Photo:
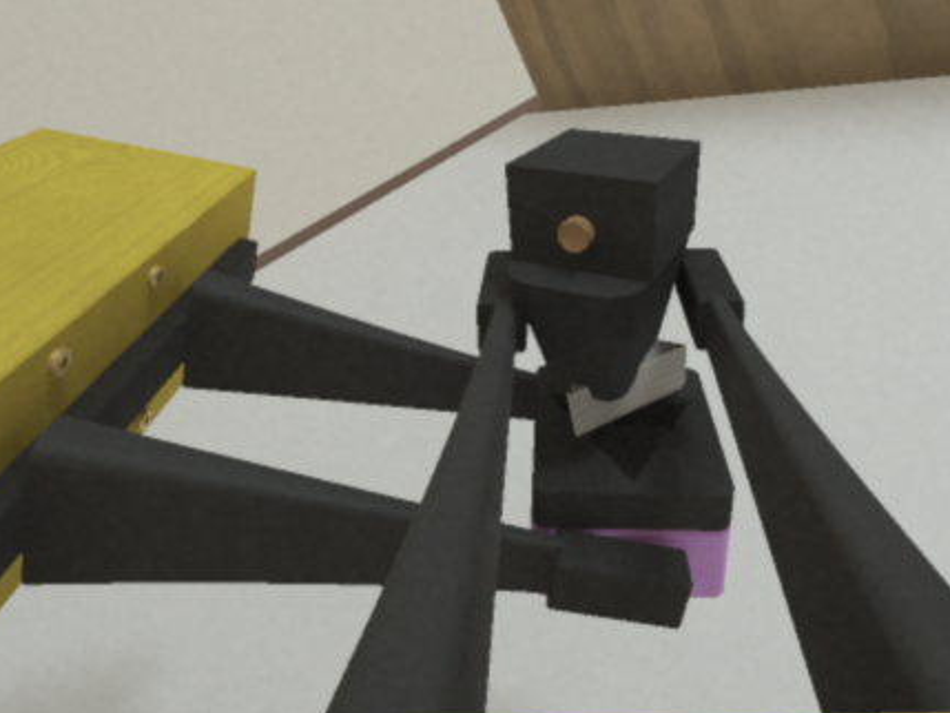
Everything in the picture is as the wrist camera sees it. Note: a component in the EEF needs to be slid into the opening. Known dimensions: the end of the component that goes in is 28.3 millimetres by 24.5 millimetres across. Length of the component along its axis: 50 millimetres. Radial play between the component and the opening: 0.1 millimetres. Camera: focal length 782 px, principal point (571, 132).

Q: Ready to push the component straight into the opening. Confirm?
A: Not yet. Tilt the component's rear end 3° right, pivoting on its tip. Roll it 24° counterclockwise, as seen from its rear end. Move the component 4.1 mm right and 1.3 mm away from the camera. Then slide it straight in.
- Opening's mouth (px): (624, 421)
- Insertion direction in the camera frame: [-0.04, 0.97, 0.26]
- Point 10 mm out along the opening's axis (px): (627, 378)
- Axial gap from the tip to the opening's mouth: 7.2 mm
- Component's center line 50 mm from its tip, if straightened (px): (619, 156)
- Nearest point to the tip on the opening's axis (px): (626, 391)
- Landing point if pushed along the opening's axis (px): (604, 423)
